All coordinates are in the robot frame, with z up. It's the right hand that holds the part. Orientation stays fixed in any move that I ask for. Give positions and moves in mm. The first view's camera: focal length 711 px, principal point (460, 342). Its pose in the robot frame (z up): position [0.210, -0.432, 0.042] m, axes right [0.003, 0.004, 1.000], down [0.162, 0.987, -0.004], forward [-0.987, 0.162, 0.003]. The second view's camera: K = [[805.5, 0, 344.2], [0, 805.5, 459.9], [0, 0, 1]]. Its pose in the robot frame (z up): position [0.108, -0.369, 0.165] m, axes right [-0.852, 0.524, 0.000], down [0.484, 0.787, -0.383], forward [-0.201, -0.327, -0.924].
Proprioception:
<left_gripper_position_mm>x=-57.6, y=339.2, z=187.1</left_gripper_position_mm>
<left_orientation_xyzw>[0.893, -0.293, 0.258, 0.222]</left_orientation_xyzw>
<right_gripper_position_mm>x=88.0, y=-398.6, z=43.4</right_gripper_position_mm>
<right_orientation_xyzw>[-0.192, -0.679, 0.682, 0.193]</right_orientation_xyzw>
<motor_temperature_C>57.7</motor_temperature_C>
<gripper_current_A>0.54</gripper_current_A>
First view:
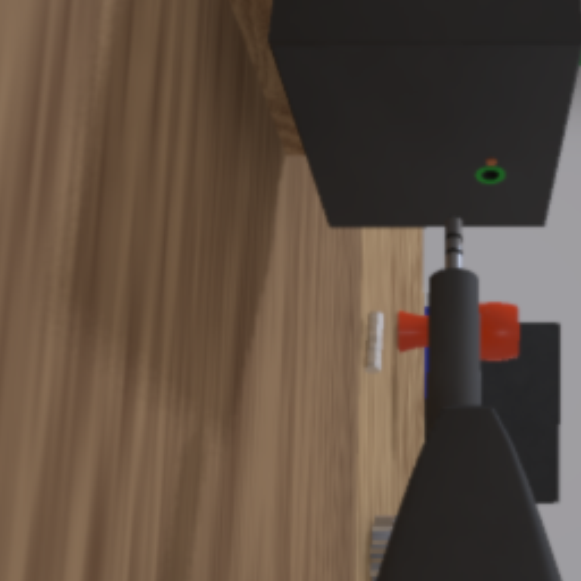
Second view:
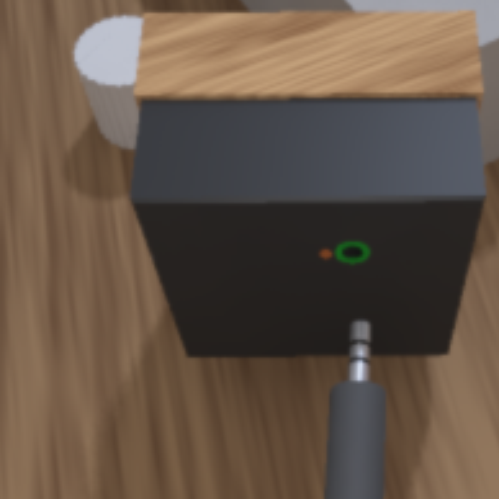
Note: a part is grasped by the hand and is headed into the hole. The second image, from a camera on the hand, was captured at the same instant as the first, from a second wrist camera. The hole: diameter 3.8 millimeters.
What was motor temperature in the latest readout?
57.7 C
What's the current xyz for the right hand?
x=88.0, y=-398.6, z=43.4
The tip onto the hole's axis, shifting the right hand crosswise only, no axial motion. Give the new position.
x=89.2, y=-399.3, z=51.0
